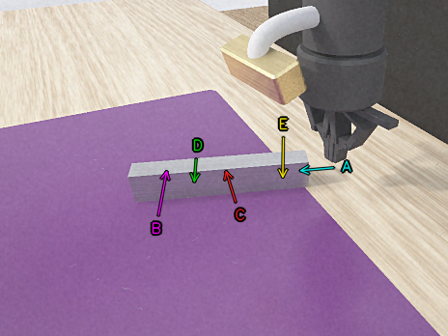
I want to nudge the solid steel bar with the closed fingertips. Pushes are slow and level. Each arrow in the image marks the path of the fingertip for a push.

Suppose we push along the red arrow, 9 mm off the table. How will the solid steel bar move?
It slides, and turns counterclockwise by about 30° (seen from above).
